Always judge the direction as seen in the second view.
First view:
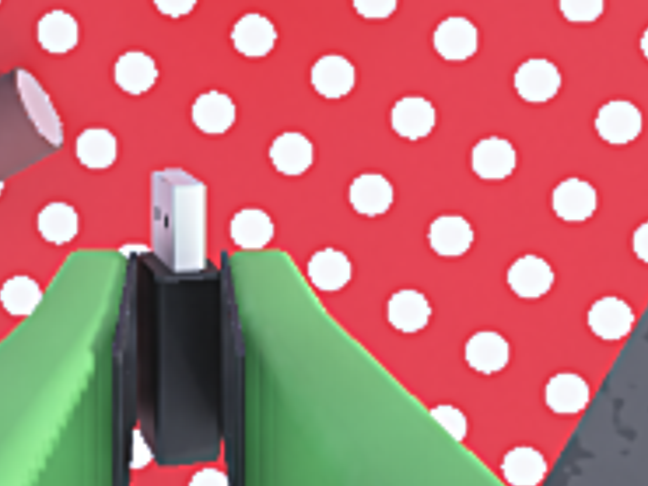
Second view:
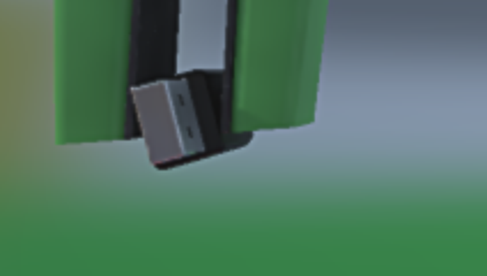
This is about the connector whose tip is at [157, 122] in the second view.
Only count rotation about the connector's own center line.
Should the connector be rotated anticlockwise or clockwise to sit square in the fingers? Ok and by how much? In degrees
clockwise, 15°
